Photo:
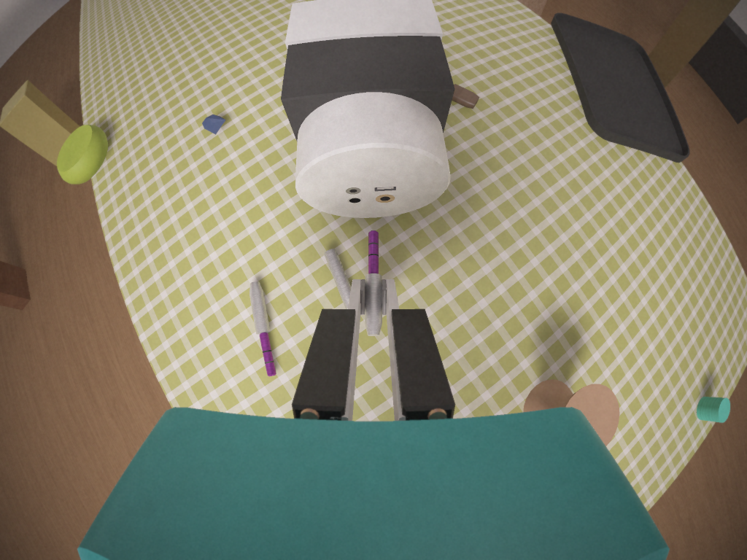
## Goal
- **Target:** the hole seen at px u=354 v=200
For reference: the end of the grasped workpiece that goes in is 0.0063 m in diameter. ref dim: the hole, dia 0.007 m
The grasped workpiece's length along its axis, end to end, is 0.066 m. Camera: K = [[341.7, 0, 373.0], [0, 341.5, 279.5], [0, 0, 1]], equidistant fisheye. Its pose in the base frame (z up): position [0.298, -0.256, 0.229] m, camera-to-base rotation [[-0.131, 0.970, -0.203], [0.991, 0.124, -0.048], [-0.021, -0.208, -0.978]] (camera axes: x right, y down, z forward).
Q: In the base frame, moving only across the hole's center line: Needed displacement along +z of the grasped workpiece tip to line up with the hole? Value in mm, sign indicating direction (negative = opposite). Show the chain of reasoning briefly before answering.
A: Move right ≈ -10.5 mm, along [-0.19, 0.98, -0.03]
Move to the far side ≈ -13.9 mm, along [0.00, -0.03, -1.00]
z: -10.5 × -0.03 + -13.9 × -1.0 = 14.2 mm
So: 14.2
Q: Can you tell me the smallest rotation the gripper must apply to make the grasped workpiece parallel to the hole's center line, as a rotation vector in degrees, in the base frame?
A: [-1, 7, 3]
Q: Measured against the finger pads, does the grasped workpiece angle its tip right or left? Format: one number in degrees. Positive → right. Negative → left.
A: 0
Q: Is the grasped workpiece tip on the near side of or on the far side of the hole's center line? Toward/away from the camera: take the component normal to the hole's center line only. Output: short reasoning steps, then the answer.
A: Tip at (373, 231), hole at (354, 200)
Gap along the axis ≈ 16.1 mm
Pushed straight in, it lands at (372, 208)
Its miss has a component of 9.2 px to the far side
Scale that way ≈ 0.66 px/mm
Offset = 9.2 / 0.66 = 13.9 mm
So: Far side
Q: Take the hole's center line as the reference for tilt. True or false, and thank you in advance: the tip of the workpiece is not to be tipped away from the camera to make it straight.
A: True
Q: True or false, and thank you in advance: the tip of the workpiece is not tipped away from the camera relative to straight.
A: False
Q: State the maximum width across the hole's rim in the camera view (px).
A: 11 px
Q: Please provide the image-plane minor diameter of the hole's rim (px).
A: 5 px
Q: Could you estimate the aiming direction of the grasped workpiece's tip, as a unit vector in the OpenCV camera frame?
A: [0.00, -0.94, 0.33]
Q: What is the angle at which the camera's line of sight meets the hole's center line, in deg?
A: 64°
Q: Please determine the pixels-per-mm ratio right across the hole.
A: 1.6
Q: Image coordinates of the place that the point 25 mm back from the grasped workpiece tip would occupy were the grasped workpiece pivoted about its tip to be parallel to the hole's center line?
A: (375, 270)
